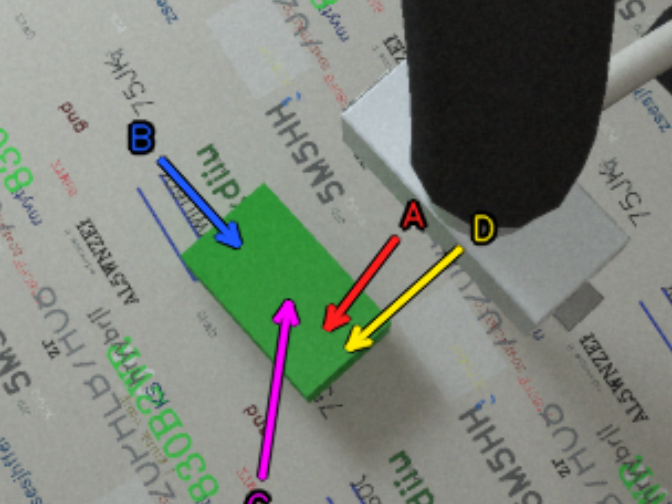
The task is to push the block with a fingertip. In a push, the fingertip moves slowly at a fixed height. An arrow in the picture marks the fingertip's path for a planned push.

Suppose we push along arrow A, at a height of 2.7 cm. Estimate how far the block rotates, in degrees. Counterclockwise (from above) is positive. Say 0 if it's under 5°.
-28
